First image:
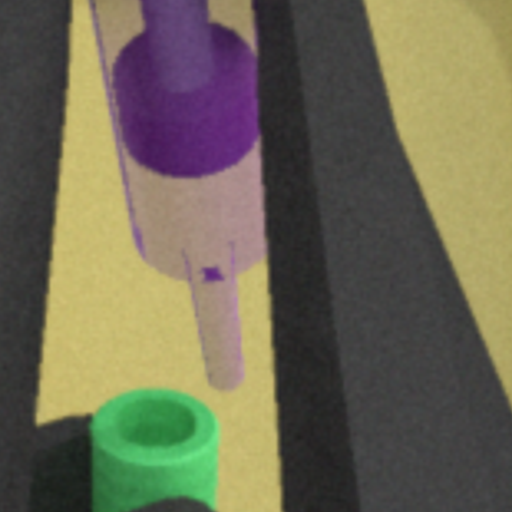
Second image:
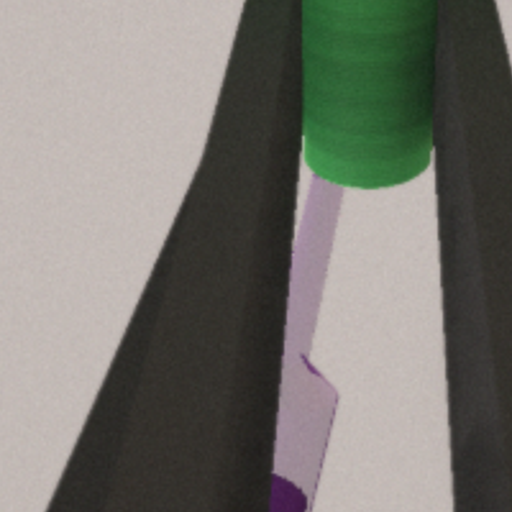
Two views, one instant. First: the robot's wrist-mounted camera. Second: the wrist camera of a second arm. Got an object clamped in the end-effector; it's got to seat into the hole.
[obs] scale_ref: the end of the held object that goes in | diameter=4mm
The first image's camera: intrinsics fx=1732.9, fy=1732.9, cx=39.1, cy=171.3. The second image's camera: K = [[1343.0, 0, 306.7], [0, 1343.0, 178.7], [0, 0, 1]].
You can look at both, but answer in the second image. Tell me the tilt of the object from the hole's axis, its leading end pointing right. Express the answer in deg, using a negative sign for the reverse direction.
12

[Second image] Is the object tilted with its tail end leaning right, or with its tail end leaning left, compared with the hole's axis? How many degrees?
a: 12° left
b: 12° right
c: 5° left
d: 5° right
a

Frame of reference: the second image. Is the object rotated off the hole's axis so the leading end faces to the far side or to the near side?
far side

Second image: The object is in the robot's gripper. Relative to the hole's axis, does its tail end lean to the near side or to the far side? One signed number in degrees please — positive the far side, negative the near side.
-18

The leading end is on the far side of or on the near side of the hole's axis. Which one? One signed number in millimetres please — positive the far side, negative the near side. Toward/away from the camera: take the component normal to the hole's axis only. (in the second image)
5

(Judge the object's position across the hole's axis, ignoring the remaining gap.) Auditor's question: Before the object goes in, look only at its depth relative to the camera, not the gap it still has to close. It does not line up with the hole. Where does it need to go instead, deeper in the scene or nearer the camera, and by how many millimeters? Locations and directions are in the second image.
Nearer the camera, 5 mm
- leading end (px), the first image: (225, 376)
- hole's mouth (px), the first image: (155, 422)
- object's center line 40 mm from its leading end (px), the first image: (182, 63)
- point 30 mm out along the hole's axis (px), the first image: (160, 126)
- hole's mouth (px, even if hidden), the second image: (367, 158)
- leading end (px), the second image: (329, 177)
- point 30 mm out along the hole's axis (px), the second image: (362, 414)
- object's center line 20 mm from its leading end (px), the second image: (285, 370)
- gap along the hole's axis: 5 mm
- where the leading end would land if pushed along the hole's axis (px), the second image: (329, 131)
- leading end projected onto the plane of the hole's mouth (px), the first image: (223, 423)
